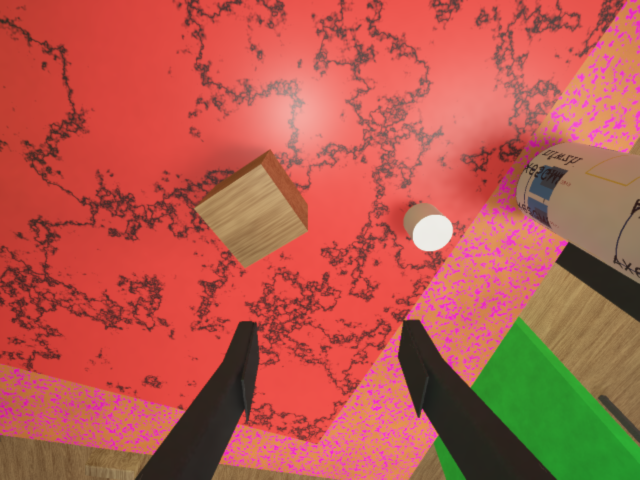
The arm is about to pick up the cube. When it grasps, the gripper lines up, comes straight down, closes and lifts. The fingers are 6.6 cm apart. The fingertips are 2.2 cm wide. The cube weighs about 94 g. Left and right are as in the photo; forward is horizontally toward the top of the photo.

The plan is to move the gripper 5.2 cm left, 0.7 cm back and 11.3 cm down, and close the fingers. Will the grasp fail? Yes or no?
Yes
